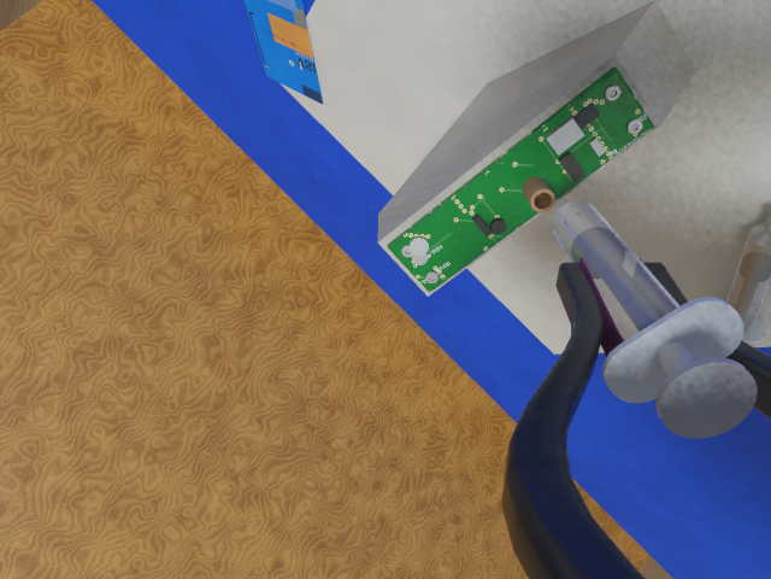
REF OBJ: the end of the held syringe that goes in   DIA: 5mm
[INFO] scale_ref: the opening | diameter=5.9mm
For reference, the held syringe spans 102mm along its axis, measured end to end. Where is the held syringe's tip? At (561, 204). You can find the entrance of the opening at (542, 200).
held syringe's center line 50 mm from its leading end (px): (612, 272)
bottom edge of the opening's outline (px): (541, 209)
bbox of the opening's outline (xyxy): [534, 192, 551, 209]
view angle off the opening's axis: 24°
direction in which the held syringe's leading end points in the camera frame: [0.00, -0.46, 0.89]
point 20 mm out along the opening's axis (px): (557, 222)
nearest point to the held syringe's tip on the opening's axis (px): (550, 211)
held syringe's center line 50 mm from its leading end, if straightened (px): (612, 272)
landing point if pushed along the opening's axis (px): (554, 194)

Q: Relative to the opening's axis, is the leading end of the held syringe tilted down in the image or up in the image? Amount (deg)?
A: 0°

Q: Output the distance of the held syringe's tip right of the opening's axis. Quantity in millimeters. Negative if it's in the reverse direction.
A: +3

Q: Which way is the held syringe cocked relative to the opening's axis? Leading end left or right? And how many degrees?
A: 0°

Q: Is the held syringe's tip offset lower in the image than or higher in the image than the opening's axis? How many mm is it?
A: higher, 2 mm

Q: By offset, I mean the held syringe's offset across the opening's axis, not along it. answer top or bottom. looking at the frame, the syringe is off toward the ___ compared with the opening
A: top
